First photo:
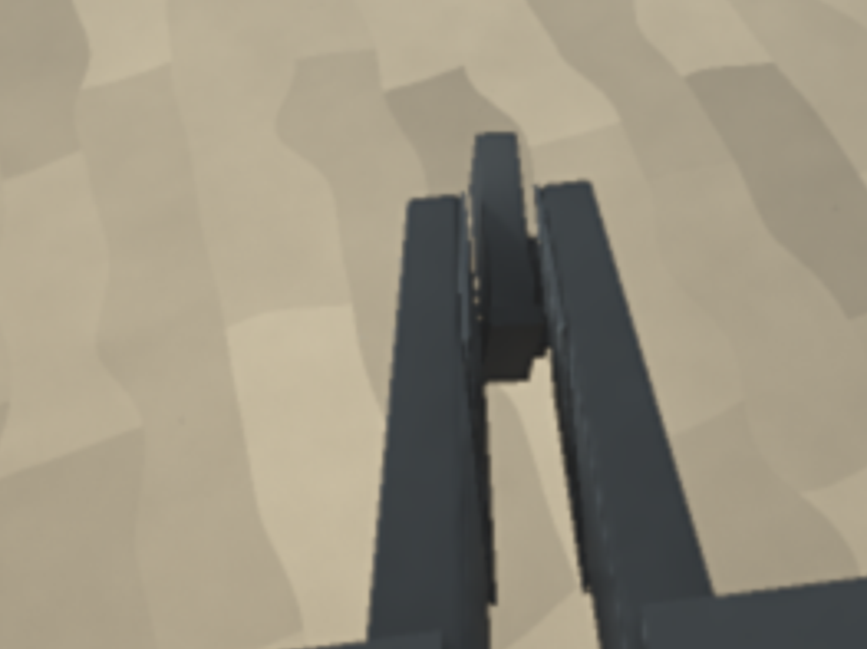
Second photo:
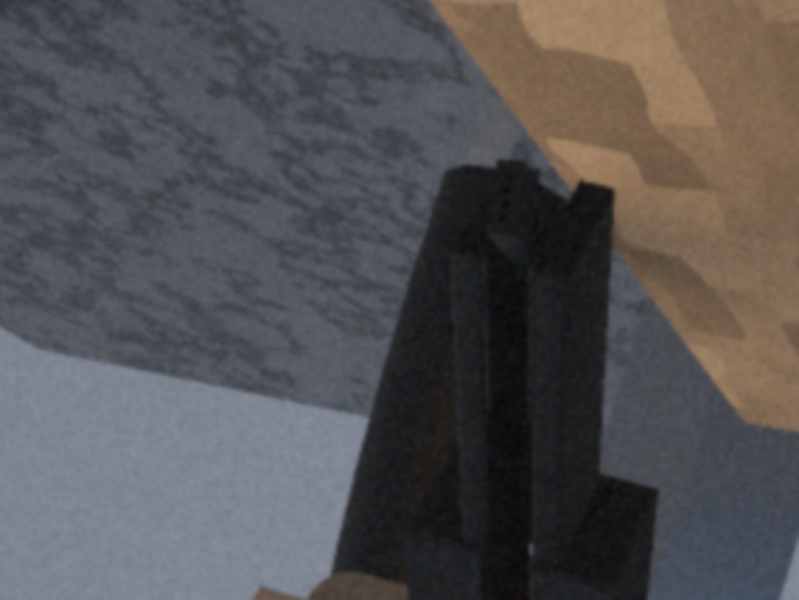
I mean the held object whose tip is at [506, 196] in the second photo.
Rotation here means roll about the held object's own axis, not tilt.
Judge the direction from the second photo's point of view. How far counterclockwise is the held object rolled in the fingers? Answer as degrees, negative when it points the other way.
8.1

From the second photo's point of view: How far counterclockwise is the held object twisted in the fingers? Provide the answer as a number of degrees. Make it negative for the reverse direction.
8.1

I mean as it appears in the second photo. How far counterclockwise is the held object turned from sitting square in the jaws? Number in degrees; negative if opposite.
8.1
